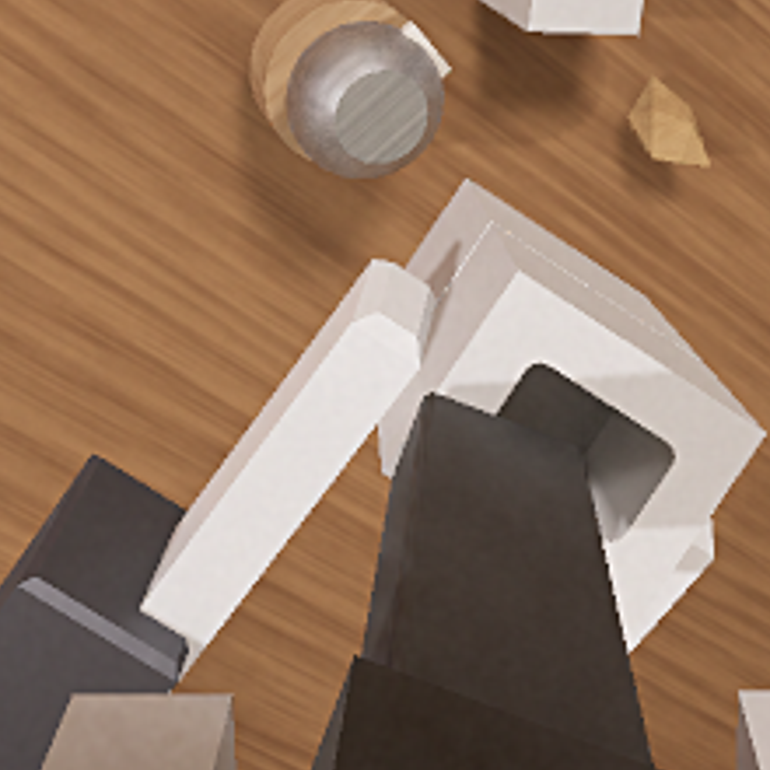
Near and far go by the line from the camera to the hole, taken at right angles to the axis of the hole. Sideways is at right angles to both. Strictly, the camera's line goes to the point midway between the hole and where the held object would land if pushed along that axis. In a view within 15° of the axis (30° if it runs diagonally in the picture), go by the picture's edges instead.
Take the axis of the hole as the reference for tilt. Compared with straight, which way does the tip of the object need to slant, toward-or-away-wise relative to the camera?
Toward the camera
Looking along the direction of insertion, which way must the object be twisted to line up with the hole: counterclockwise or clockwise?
clockwise
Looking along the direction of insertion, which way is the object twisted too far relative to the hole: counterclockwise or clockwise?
counterclockwise
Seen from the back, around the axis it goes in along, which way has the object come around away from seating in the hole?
Counterclockwise
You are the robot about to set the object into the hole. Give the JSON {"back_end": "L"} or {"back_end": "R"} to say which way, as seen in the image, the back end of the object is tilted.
{"back_end": "L"}
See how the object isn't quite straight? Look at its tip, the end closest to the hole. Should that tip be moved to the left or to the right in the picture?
Left
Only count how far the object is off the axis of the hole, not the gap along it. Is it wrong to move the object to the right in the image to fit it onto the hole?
No
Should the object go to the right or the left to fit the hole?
It should go to the right.
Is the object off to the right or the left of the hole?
It's off to the left.
